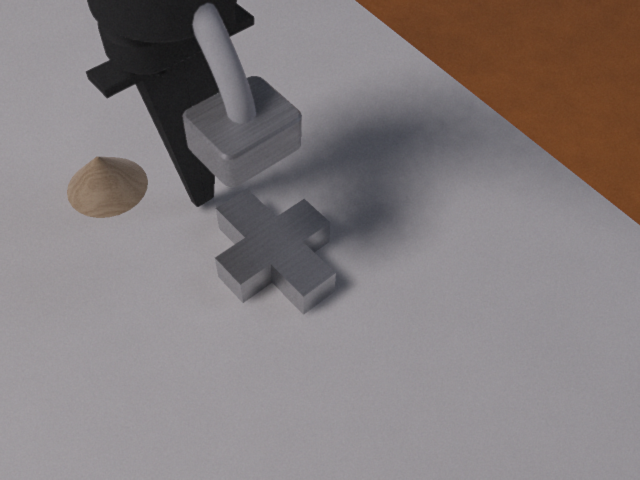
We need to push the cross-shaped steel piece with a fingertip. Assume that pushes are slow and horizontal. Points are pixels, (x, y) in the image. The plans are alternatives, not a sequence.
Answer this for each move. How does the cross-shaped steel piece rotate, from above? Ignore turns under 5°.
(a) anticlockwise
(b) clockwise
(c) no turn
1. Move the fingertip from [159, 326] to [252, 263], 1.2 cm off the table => c
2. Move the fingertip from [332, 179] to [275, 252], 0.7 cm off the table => c
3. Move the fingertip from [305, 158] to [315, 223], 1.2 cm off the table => b
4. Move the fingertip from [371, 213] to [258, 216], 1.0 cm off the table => a
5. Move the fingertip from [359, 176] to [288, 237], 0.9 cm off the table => c
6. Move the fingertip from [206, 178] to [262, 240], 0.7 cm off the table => c
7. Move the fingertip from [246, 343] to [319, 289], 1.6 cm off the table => a
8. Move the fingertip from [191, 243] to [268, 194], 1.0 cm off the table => b
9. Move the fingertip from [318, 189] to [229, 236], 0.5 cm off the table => a
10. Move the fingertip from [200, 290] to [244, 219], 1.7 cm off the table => b
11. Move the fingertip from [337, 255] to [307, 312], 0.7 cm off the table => b
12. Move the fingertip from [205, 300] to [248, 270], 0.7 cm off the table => c
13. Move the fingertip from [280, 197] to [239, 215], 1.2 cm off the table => a
